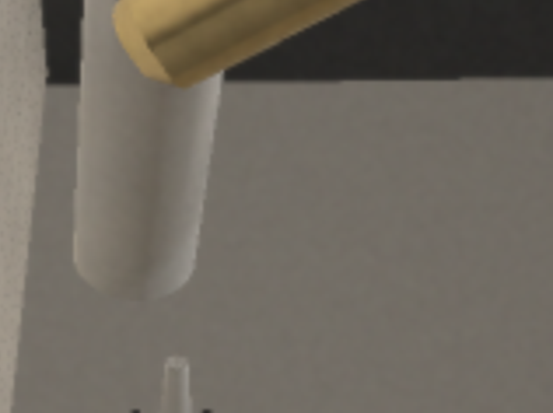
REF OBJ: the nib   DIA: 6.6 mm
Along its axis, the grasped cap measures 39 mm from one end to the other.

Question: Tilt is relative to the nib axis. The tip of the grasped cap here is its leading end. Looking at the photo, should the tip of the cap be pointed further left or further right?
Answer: It should be pointed further right.
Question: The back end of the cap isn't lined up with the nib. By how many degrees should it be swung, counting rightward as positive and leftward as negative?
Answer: -4°
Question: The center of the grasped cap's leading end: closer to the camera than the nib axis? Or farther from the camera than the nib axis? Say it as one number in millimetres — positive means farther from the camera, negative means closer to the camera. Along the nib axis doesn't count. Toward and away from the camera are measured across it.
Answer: 3
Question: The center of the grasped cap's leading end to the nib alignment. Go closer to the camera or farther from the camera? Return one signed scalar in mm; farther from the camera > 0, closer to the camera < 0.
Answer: -3
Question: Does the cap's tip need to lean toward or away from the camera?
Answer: It needs to lean toward the camera.
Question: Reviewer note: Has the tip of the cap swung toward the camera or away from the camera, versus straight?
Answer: The tip has swung 15° away from the camera.
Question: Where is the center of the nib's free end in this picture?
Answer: (176, 362)
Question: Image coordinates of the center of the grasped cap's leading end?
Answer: (133, 259)
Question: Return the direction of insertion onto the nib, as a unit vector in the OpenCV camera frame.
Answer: [0.00, 0.82, 0.57]
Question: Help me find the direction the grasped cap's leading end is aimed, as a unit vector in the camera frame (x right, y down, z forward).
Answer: [-0.06, 0.64, 0.76]
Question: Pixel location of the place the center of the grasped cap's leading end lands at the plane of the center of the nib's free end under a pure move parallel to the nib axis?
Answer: (133, 340)
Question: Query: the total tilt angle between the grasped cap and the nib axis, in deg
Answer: 15°
